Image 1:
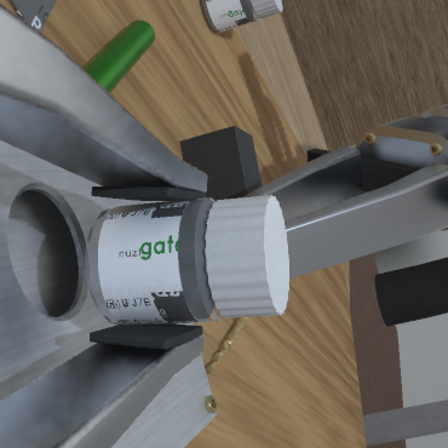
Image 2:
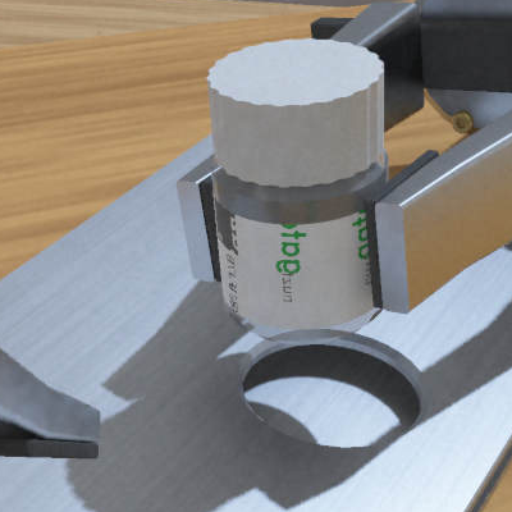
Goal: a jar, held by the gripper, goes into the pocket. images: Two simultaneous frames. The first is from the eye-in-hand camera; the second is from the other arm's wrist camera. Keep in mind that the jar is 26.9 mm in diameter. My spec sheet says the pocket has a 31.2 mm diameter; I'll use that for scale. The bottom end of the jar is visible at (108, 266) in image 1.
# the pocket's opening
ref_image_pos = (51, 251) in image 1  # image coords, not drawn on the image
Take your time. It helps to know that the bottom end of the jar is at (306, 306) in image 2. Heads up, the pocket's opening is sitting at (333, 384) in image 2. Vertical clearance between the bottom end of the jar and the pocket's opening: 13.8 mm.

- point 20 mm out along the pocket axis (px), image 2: (349, 285)
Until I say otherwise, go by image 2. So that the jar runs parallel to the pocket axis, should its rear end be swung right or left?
right
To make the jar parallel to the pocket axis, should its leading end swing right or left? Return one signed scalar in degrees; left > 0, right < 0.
9.0
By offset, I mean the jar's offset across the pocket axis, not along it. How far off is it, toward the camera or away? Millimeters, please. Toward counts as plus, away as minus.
-2 mm
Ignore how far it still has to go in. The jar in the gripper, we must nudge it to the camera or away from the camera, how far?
To the camera, 2 mm.
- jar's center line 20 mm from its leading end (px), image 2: (300, 195)
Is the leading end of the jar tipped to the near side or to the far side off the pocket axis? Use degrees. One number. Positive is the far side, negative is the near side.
-0.5
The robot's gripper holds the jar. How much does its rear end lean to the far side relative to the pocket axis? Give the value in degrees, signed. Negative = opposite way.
0.5
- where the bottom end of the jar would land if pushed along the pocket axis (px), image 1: (59, 278)
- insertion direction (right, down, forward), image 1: [-0.95, 0.22, 0.22]
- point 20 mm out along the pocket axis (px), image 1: (123, 232)
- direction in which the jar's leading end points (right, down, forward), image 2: [0.06, 0.77, 0.63]
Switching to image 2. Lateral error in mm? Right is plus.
-7 mm
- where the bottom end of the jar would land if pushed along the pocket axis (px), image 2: (296, 373)
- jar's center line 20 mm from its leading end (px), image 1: (190, 261)
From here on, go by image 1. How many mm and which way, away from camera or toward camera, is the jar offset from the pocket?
1 mm away from the camera.
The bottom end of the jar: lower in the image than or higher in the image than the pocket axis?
lower
